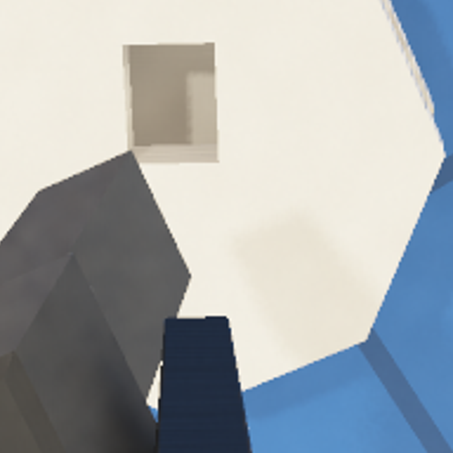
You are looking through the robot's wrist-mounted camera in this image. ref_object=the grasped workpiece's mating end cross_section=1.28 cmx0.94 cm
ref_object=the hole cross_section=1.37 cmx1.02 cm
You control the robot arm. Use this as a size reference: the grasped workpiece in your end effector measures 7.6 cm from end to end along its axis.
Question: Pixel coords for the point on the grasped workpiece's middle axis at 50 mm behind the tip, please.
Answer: [20, 408]
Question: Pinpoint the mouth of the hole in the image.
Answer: [170, 104]
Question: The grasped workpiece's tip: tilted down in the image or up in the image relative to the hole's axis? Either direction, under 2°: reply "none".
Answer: Down
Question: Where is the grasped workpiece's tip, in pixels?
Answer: [115, 233]
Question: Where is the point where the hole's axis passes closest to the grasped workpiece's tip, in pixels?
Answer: [142, 232]
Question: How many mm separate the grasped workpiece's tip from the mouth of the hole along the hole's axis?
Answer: Hard to tell when looking along the axis: probably 28 to 53 mm. A look from the side would settle it.
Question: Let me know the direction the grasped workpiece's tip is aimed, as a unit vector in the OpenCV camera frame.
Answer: [0.06, -0.30, 0.95]
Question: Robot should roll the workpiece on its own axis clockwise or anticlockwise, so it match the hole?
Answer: clockwise
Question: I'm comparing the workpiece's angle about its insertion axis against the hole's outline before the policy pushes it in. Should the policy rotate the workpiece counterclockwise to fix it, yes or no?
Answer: No.
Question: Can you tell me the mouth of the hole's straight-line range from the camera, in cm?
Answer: 23.4 cm
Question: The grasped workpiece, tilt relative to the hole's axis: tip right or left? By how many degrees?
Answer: Right, 3°
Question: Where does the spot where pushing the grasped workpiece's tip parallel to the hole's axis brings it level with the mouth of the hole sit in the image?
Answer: [149, 104]
